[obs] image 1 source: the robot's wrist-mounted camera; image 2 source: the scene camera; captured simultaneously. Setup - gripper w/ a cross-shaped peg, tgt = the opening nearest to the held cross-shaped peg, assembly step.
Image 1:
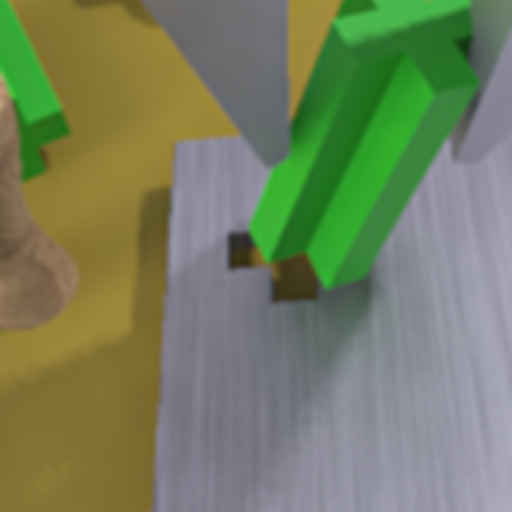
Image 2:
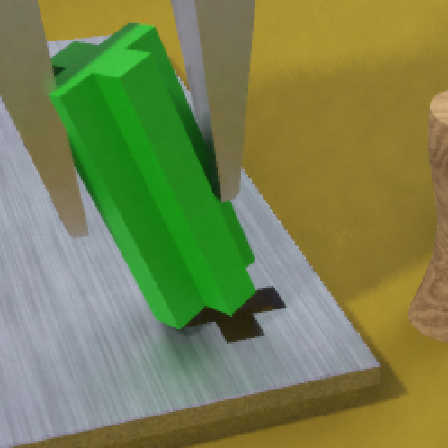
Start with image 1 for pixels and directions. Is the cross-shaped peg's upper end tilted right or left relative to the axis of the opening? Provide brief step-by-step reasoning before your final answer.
Leading end at (315, 227)
50 mm back along its center line: (407, 42)
If it were straight, that would be at (282, 16)
The difference has a component of 117.8 px right
At about 7.09 px/mm, that's 117.8 / 7.09 = 16.6 mm
Its upper end leans asin(16.6 / 50) = 19° that way, so its leading end points left
Answer: right
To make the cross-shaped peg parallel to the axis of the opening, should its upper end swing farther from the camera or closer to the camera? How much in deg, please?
farther, 7°
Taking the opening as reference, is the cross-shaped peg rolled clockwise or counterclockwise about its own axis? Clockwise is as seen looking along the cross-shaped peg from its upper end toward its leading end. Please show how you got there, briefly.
Across its leading end, its midline runs from (287, 175) to (345, 283)
Matched to the opening, that would run from (313, 173) to (317, 285)
So it's rolled about 25° counterclockwise
Answer: counterclockwise
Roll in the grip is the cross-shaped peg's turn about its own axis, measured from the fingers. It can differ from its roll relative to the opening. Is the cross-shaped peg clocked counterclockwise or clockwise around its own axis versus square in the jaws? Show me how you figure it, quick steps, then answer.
Across its leading end, its midline runs from (287, 175) to (345, 283)
Square in the fingers, that would run from (313, 173) to (318, 285)
So it's rolled about 25° counterclockwise
Answer: counterclockwise
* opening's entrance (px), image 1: (293, 245)
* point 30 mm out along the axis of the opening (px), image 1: (272, 134)
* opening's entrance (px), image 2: (227, 306)
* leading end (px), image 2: (206, 289)
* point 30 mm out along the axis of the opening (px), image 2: (228, 181)
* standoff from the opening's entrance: 5.2 mm
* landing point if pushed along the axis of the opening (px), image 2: (206, 309)
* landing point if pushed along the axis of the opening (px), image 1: (318, 245)
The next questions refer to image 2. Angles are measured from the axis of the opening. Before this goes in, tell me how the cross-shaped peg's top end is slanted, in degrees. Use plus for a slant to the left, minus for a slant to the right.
+21°
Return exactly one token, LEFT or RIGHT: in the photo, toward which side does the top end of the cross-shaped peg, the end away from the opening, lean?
LEFT
